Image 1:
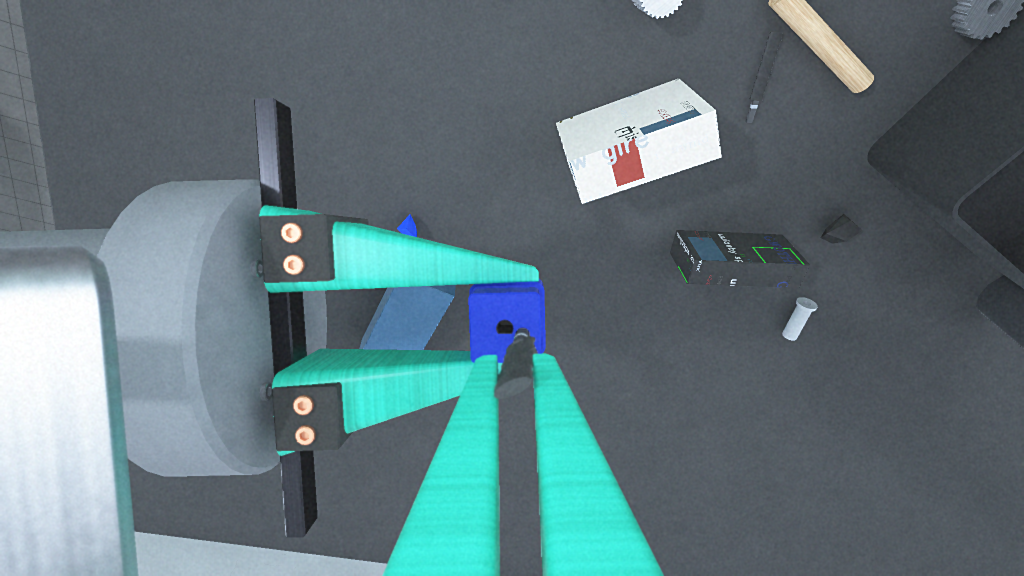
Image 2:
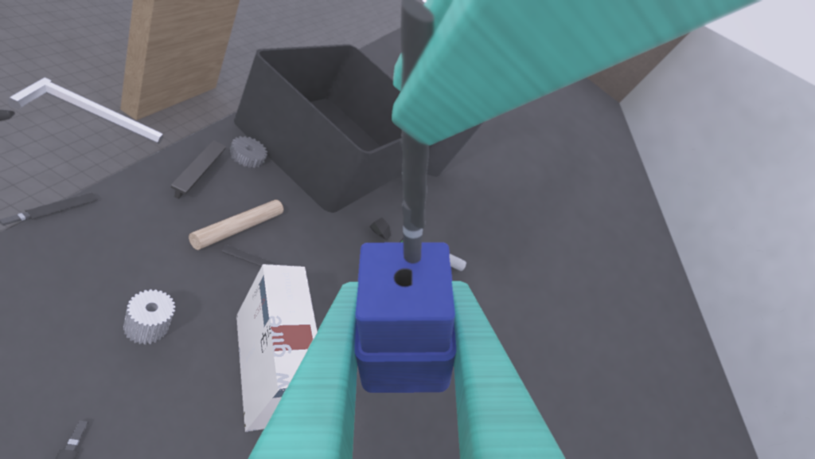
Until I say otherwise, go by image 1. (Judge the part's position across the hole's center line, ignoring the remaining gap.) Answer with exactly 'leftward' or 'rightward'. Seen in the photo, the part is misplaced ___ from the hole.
rightward

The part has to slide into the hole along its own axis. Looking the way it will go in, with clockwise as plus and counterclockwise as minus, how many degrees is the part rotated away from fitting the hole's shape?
-24°

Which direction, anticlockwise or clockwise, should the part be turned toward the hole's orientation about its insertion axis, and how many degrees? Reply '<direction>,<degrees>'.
clockwise,24

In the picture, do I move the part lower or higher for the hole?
Move it higher in the picture.

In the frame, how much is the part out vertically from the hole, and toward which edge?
1.5 mm, toward the bottom edge
